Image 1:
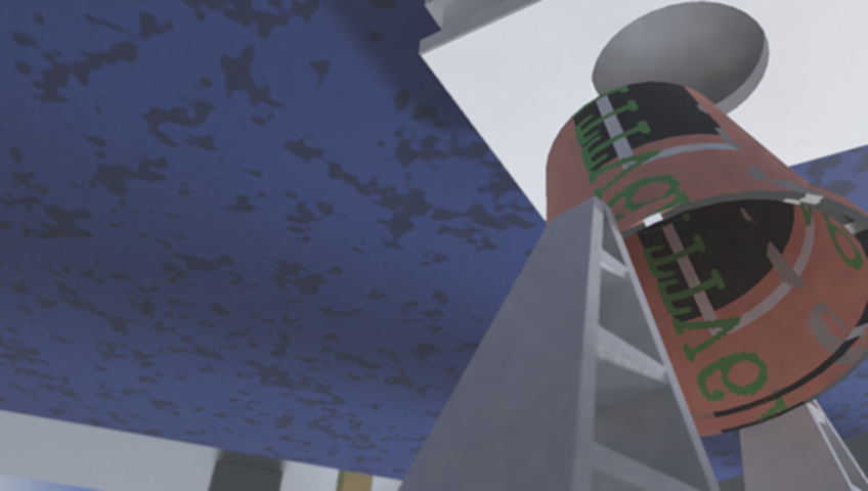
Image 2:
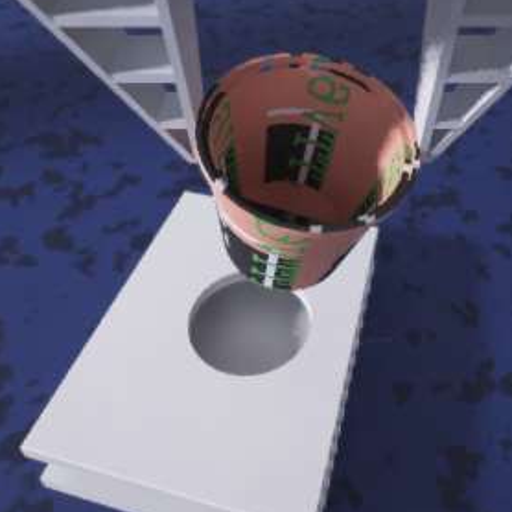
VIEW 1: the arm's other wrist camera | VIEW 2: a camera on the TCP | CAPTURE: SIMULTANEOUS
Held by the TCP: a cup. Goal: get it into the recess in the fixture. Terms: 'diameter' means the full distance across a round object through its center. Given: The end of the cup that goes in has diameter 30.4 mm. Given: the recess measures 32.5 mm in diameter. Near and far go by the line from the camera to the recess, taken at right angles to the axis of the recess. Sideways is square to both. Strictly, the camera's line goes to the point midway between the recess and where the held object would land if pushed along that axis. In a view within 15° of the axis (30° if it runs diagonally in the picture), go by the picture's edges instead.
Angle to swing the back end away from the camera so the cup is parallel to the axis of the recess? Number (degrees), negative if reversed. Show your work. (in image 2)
If it were straight, the cup would be seen about 44° from end-on
It's seen about 29° from end-on
Its back end leans 44 - 29 = 15° nearer to the camera, so its leading end points further from the camera
=> 15
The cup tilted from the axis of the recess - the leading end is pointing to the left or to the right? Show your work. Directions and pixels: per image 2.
Leading end at (285, 231)
30 mm back along its center line: (303, 160)
If it were straight, that would be at (283, 132)
The difference has a component of 16.8 px to the right
At about 4.82 px/mm, that's 16.8 / 4.82 = 3.5 mm
Its back end leans asin(3.5 / 30) = 7° that way, so its leading end points to the left
=> left
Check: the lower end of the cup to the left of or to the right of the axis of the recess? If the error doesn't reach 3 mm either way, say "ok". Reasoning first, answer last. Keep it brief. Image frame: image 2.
Leading end at (285, 231), recess at (250, 318)
Gap along the axis ≈ 26.1 mm
Pushed straight in, it lands at (287, 298)
Its miss has a component of 37.9 px to the right
Scale that way ≈ 3.75 px/mm
Offset = 37.9 / 3.75 = 10.1 mm
=> right
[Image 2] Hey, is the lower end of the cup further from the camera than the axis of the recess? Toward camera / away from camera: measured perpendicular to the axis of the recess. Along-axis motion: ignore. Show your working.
Image 2: leading end at (285, 231), recess at (250, 318)
Image 1: leading end at (635, 165), recess at (677, 74)
Let g be the gap along the axis, d the offset away from image 2's camera, and s the offset to the right in image 2
s ≈ 10.1 mm
In image 2 it looks 19.0 mm out along the axis: 0.58 g + 0.81 d - 0.05 s = 19.0
In image 1 it looks -9.3 mm across the axis (right is positive): -0.89 d - 0.45 s = -9.3
Solving: g = 26.2 mm, d = 5.3 mm
=> yes
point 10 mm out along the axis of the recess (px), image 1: (684, 110)
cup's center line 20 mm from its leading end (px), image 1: (669, 238)
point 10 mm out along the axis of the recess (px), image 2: (248, 294)
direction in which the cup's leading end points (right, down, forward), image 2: [-0.15, 0.61, 0.78]
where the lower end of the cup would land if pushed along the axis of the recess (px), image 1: (621, 62)
